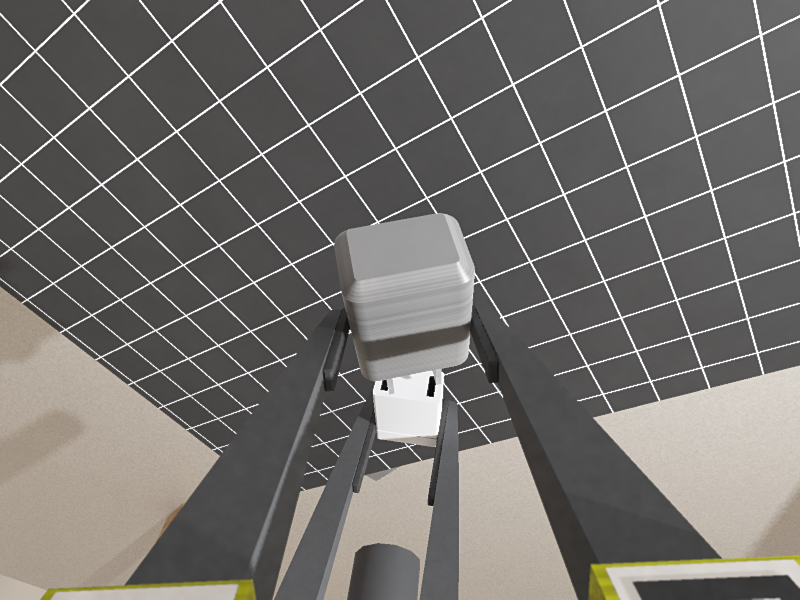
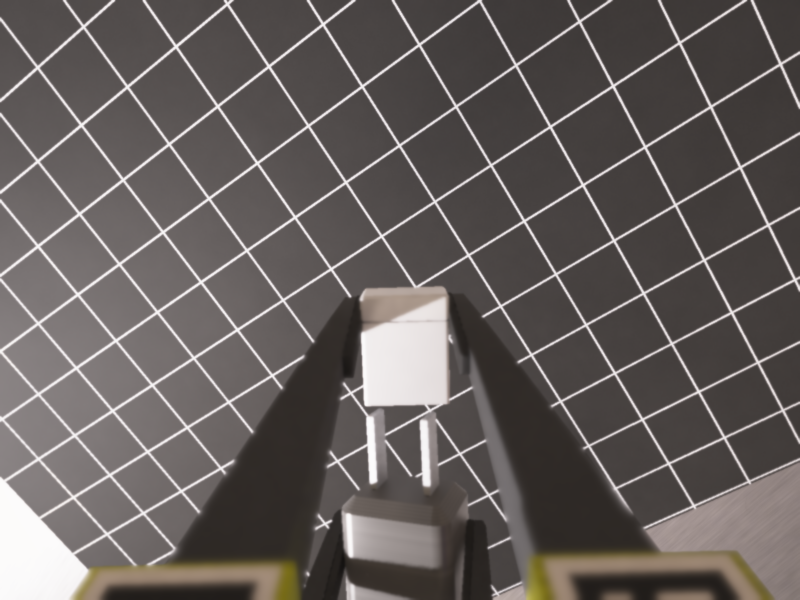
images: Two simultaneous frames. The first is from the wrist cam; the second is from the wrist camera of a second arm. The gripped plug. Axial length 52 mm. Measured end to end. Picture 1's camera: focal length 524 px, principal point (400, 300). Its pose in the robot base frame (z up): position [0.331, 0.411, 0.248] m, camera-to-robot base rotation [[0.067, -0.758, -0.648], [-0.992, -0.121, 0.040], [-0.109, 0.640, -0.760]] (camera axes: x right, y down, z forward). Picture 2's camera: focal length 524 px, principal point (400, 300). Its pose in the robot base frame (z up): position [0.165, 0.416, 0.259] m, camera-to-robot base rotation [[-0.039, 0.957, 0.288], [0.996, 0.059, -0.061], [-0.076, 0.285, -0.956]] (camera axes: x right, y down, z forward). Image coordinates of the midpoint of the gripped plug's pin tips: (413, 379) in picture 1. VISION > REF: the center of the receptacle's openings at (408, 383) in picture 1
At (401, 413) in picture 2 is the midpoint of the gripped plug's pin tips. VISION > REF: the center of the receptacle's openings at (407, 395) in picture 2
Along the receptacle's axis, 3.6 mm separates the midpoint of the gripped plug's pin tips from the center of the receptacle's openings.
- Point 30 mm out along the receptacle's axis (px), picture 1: (407, 308)
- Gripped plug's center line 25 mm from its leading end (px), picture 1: (408, 326)
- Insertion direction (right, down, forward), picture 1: [0.02, 0.70, 0.71]
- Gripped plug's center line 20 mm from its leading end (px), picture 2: (405, 499)
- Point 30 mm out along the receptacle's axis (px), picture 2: (410, 516)
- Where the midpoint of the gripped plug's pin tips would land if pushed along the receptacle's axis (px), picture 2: (400, 398)
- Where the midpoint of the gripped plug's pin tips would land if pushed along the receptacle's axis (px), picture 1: (413, 387)
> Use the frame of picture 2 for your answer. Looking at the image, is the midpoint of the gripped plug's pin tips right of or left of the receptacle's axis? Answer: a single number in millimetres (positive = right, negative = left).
-1.4
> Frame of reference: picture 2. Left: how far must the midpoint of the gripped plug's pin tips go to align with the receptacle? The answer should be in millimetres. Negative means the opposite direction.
-1.4
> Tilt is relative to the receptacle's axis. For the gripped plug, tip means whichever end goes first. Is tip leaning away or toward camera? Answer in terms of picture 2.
away
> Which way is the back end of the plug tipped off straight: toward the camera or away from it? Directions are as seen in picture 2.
The back end is tipped toward the camera.
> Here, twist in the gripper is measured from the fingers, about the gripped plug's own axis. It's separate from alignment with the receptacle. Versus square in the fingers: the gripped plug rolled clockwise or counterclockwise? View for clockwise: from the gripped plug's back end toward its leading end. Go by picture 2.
Counterclockwise
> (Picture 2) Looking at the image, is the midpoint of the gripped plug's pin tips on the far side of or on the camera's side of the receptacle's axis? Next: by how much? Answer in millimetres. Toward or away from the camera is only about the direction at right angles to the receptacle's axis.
1.2 mm to the camera's side
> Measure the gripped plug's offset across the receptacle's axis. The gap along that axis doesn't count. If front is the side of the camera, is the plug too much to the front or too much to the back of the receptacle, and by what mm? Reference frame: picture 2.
Too much to the front, 1.2 mm.
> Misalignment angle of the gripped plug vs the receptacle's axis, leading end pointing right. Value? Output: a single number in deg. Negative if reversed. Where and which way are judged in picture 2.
-1
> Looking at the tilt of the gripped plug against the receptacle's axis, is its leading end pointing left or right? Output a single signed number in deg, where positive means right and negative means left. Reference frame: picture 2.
-1
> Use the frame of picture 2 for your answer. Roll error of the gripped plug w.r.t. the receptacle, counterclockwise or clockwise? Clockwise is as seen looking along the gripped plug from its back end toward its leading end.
Counterclockwise
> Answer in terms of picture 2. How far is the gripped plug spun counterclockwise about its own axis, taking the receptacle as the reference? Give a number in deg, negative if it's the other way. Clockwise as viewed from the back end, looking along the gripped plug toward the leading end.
20
